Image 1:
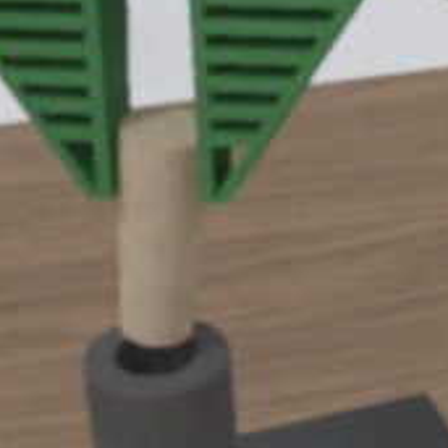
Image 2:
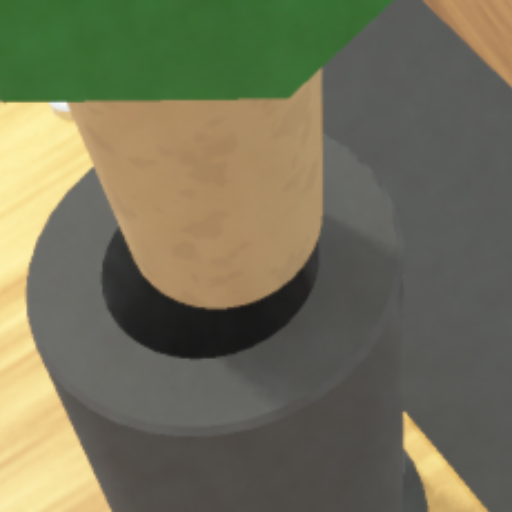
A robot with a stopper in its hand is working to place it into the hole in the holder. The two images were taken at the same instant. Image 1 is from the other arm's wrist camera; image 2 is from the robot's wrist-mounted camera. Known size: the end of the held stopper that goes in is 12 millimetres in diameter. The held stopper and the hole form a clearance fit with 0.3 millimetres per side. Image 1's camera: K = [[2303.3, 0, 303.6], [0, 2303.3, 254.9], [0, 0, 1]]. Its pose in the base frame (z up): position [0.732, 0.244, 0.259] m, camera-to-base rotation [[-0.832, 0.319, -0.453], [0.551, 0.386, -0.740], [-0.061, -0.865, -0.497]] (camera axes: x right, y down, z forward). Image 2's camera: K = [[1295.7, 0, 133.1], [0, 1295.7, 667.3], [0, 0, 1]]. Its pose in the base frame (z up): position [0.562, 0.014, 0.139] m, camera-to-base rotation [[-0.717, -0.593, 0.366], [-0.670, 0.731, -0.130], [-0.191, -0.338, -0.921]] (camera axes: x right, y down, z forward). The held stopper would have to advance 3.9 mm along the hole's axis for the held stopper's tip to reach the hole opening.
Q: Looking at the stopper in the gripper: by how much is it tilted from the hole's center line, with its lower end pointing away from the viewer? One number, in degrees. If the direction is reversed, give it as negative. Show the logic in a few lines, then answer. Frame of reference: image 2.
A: Lower end at [223, 218]
10 mm back along its center line: [199, 102]
If it were straight, that would be at [197, 79]
The difference has a component of 21.1 px toward the viewer
At about 16.35 px/mm, that's 21.1 / 16.35 = 1.3 mm
Its upper end leans asin(1.3 / 10) = 7° that way, so its lower end points away from the viewer
So: +7

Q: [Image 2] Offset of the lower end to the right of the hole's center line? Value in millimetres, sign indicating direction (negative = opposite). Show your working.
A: Lower end at [223, 218], hole at [208, 264]
Gap along the axis ≈ 3.9 mm
Pushed straight in, it lands at [232, 263]
Its miss has a component of 23.4 px to the right
Scale that way ≈ 17.58 px/mm
Offset = 23.4 / 17.58 = 1.3 mm
So: +1.3

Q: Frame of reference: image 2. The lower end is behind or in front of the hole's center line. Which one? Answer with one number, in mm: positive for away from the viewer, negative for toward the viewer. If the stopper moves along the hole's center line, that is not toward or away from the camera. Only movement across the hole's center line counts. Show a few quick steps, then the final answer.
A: Image 2: lower end at [223, 218], hole at [208, 264]
Image 1: lower end at [156, 326], hole at [155, 353]
Let g be the gap along the axis, d the offset away from image 2's camera, and s the offset to the right in image 2
s ≈ 1.3 mm
In image 2 it looks 2.1 mm out along the axis: 0.61 g + 0.79 d - 0.01 s = 2.1
In image 1 it looks 4.0 mm out along the axis: 0.85 g + 0.11 d + 0.52 s = 4.0
Solving: g = 4.0 mm, d = -0.4 mm
So: -0.4

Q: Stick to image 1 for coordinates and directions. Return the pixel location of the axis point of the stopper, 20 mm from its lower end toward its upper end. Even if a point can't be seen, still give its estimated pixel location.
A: [161, 209]

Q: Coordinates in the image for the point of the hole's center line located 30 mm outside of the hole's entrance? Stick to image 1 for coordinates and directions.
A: [136, 175]

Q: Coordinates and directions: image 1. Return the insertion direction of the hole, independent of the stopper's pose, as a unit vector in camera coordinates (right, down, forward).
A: [0.06, 0.87, 0.50]

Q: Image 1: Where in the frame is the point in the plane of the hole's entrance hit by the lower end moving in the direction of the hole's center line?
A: [159, 348]
